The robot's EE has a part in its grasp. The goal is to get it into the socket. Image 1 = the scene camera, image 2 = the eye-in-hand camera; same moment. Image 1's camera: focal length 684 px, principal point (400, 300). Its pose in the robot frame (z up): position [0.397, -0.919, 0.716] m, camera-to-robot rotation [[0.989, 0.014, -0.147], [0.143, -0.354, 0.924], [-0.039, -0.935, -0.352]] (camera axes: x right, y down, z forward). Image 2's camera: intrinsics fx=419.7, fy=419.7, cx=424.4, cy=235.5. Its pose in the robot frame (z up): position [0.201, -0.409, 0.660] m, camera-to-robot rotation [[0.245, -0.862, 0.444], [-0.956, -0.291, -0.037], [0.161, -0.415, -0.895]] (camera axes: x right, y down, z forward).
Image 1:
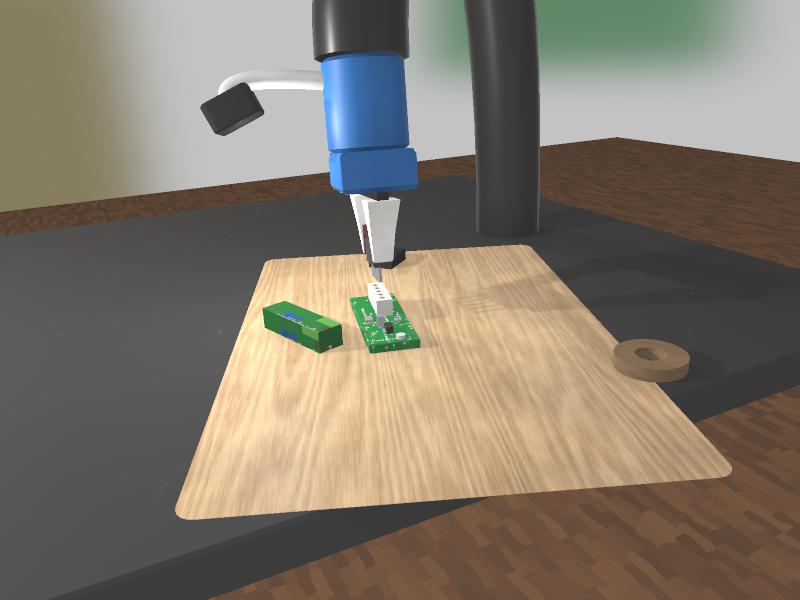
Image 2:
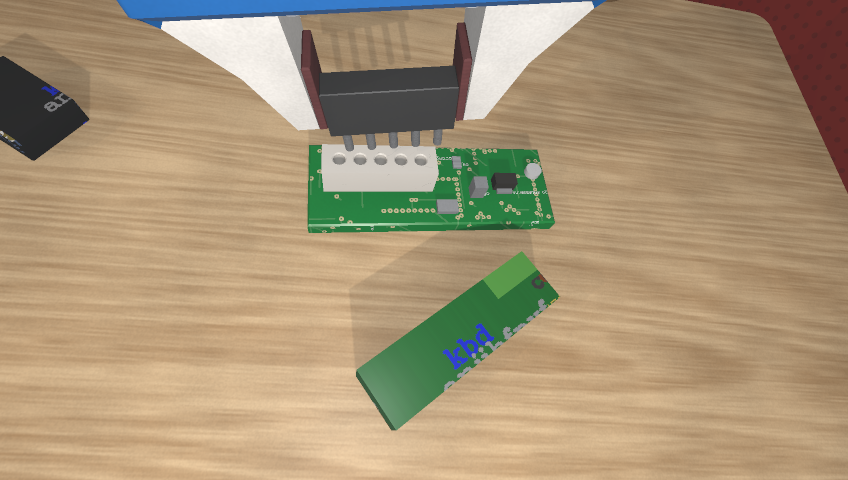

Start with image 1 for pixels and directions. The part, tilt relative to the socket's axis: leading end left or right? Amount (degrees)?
1° right

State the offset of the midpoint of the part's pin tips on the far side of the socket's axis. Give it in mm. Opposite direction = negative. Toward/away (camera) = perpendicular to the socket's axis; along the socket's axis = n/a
-4.1

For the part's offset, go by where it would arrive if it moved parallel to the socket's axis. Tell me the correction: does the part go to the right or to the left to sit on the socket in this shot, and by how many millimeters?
To the right, 1.6 millimeters

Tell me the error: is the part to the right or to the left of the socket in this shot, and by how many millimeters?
To the left, 1.6 millimeters

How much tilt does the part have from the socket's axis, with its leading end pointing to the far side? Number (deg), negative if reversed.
-8
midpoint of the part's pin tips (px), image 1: (377, 278)
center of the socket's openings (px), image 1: (379, 291)
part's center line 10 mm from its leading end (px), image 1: (376, 266)
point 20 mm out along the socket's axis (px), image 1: (378, 268)
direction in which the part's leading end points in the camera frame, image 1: [0.07, 0.97, 0.22]
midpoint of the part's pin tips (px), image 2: (393, 145)
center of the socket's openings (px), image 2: (380, 159)
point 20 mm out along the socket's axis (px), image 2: (384, 125)
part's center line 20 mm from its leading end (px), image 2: (390, 107)
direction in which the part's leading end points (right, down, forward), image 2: [-0.02, 0.41, 0.91]
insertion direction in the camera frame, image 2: [-0.16, 0.42, 0.90]
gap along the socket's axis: 12.2 mm
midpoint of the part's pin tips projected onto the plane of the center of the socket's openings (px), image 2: (390, 164)
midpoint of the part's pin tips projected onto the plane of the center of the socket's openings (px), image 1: (377, 292)
